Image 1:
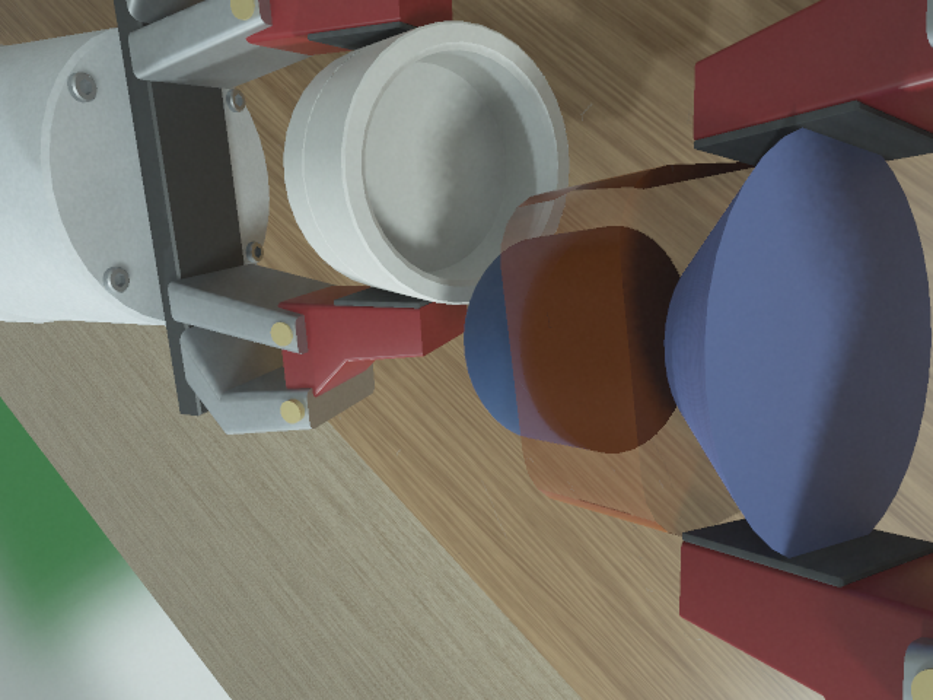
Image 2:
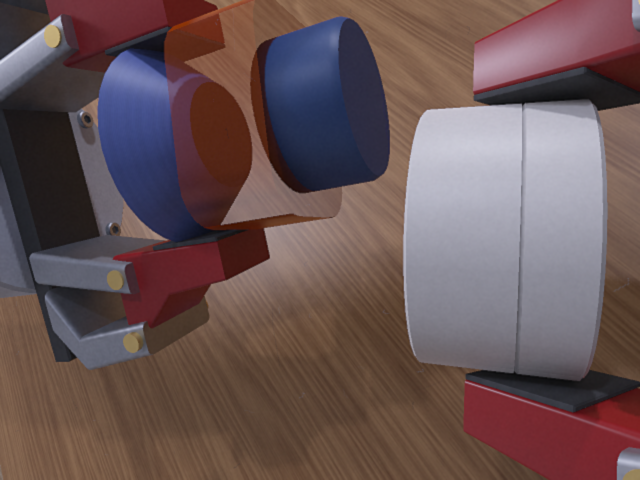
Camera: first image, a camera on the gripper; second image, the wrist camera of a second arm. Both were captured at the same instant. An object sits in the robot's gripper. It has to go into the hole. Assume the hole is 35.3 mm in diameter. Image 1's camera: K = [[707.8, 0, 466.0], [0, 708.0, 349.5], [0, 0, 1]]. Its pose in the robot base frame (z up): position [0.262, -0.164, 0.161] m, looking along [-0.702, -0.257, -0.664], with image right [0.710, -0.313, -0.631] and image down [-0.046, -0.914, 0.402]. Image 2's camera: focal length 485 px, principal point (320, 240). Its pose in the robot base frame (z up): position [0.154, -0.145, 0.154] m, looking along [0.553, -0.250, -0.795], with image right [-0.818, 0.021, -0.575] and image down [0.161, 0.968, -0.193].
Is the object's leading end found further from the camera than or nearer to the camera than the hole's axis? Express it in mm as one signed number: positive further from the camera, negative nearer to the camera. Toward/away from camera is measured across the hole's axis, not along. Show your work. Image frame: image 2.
Image 2: leading end at (367, 99), hole at (427, 236)
Image 1: leading end at (540, 338), hole at (468, 169)
Let g be the gap along the axis, d the offset away from image 2's camera, and s the offset downward in image 2
s ≈ -25.2 mm
In image 2 it looks 11.9 mm out along the axis: 0.99 g - 0.15 d - 0.02 s = 11.9
In image 1 it looks 10.2 mm out along the axis: 0.56 g + 0.82 d + 0.11 s = 10.2
Solving: g = 12.6 mm, d = 7.2 mm
Answer: +7.2

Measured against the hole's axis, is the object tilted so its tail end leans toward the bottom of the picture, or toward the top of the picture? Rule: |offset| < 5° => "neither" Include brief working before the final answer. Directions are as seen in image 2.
Leading end at (367, 99)
30 mm back along its center line: (235, 132)
If it were straight, that would be at (231, 110)
The difference has a component of 22.3 px toward the bottom of the picture
At about 4.78 px/mm, that's 22.3 / 4.78 = 4.7 mm
Its tail end leans asin(4.7 / 30) = 9° that way, so its leading end points toward the top of the picture
Answer: Down

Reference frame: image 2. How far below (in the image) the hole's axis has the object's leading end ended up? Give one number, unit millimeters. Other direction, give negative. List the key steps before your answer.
Leading end at (367, 99), hole at (427, 236)
Gap along the axis ≈ 12.6 mm
Pushed straight in, it lands at (434, 94)
Its miss has a component of 142.3 px toward the top of the picture
Scale that way ≈ 5.66 px/mm
Offset = 142.3 / 5.66 = 25.1 mm
Answer: -25.1

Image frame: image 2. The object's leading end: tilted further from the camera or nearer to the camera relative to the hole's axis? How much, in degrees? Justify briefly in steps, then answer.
Leading end at (367, 99)
30 mm back along its center line: (235, 132)
If it were straight, that would be at (231, 110)
The difference has a component of 1.5 px further from the camera
At about 2.47 px/mm, that's 1.5 / 2.47 = 0.6 mm
Its tail end leans asin(0.6 / 30) = 1° that way, so its leading end points nearer to the camera
Answer: 1° nearer
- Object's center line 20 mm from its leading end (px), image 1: (641, 340)
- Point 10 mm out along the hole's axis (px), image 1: (507, 167)
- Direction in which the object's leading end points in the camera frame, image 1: [-0.58, -0.03, 0.81]
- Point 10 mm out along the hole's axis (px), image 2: (372, 235)
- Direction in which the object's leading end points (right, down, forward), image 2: [0.91, -0.12, -0.40]
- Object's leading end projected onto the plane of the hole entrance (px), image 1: (492, 325)
